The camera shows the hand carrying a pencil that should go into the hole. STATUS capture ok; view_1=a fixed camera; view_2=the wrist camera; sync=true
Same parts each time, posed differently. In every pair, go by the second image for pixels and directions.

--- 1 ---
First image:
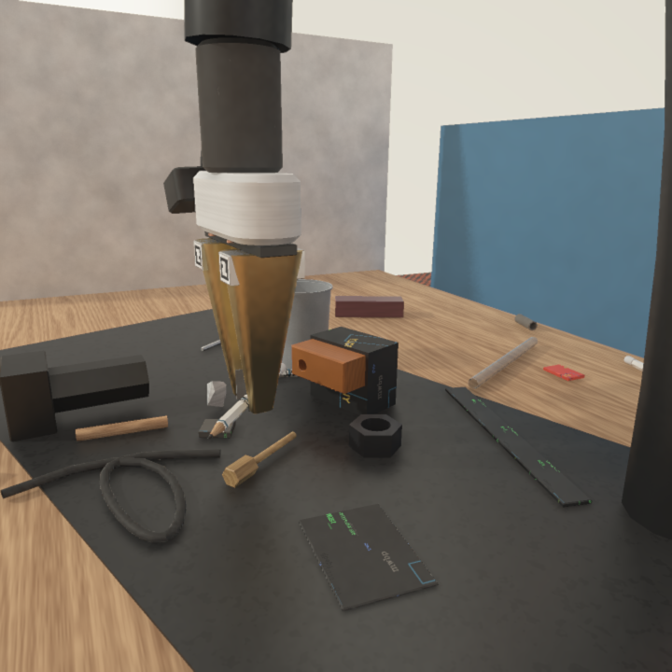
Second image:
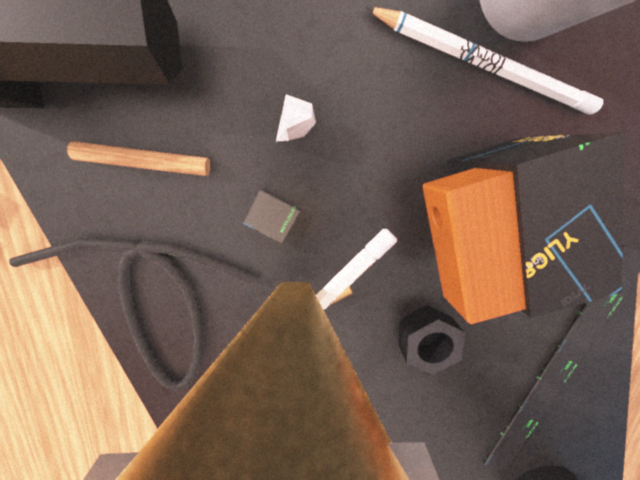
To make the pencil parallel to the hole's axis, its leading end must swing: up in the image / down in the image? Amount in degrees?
Down, 28°
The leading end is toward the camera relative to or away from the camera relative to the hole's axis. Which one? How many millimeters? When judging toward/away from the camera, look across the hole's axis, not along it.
Toward, 4 mm
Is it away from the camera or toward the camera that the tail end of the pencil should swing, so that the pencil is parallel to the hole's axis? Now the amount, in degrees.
Toward, 10°
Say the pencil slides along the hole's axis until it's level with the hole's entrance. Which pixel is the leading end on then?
(440, 218)

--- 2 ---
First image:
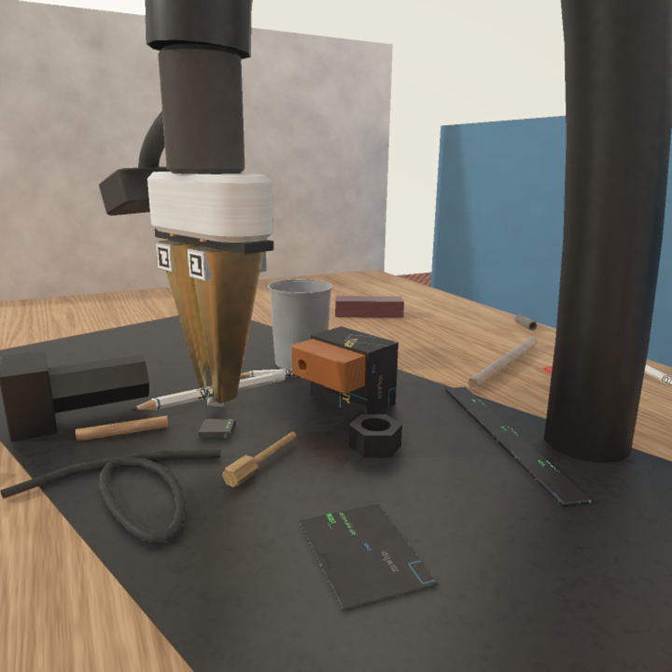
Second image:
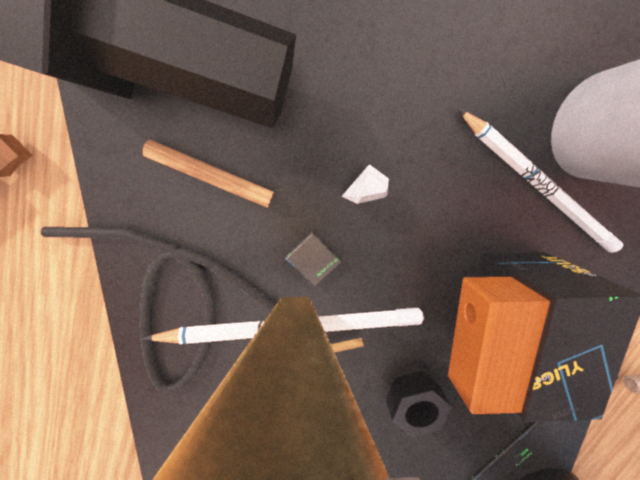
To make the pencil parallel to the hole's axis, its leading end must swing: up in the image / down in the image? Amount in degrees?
Down, 3°
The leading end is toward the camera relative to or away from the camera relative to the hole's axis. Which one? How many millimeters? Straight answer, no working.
Away, 3 mm
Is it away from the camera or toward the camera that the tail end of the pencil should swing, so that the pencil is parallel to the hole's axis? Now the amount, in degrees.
Away, 5°
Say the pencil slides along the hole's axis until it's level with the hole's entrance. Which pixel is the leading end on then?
(466, 314)

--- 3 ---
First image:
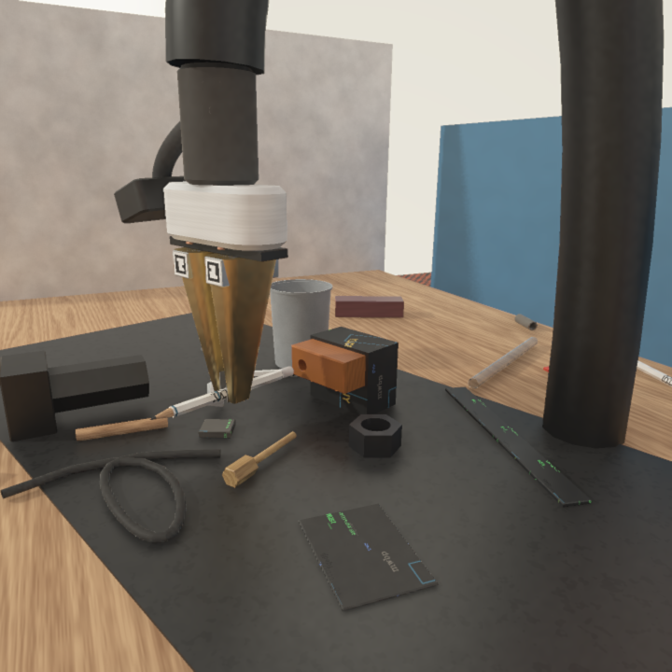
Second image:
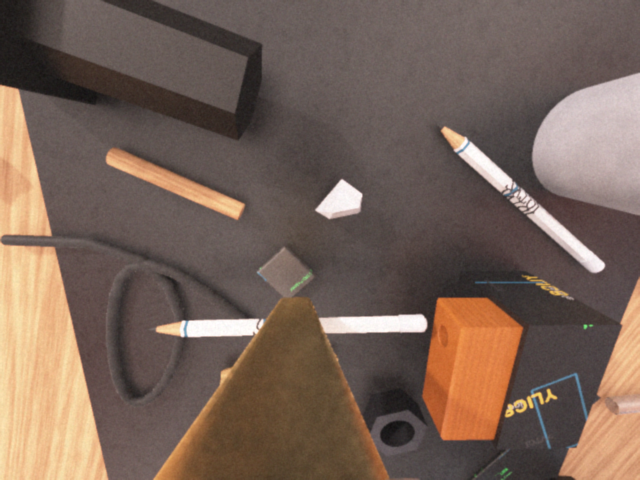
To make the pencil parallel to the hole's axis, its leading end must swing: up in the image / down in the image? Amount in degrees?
Down, 1°
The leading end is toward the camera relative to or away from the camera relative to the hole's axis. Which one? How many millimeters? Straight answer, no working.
0 mm
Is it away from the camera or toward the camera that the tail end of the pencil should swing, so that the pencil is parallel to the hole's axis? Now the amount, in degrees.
Toward, 1°
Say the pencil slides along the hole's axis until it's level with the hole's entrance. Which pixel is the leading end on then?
(440, 323)

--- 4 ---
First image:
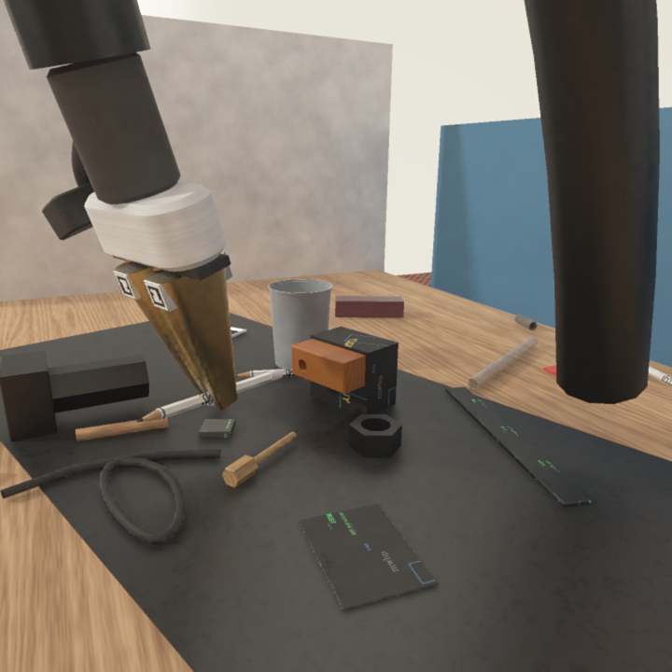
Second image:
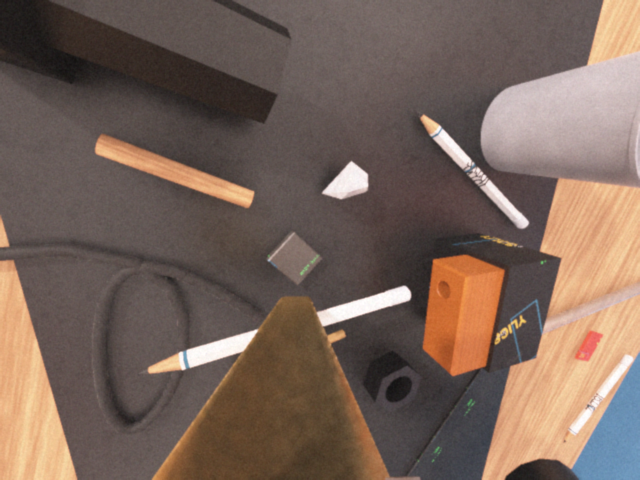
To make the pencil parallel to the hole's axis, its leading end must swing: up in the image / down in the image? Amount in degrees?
Down, 5°
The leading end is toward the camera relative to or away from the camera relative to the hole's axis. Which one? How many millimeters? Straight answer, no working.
0 mm
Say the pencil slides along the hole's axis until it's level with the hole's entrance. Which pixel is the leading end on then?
(442, 286)
